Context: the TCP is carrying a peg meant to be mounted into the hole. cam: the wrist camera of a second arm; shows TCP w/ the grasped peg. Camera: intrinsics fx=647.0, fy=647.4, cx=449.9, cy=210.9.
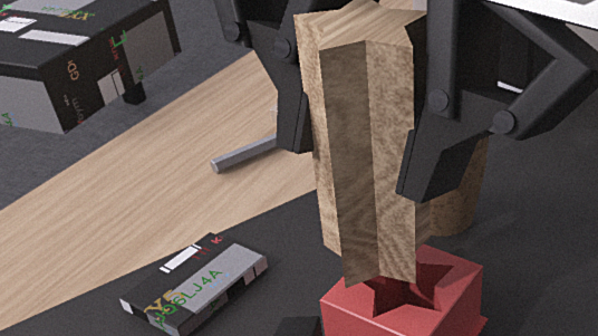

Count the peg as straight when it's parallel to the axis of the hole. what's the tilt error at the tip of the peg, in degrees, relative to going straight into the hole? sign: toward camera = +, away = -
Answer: -2°

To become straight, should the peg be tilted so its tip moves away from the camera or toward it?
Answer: It should be tilted so its tip moves toward the camera.

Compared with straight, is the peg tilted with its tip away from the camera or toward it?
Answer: It's tilted with its tip away from the camera.

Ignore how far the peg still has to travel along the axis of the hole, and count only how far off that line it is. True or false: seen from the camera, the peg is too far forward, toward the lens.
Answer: False

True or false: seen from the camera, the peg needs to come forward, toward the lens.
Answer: True

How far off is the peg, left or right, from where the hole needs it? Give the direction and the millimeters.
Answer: 7 mm left

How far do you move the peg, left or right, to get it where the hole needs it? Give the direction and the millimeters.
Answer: 7 mm right
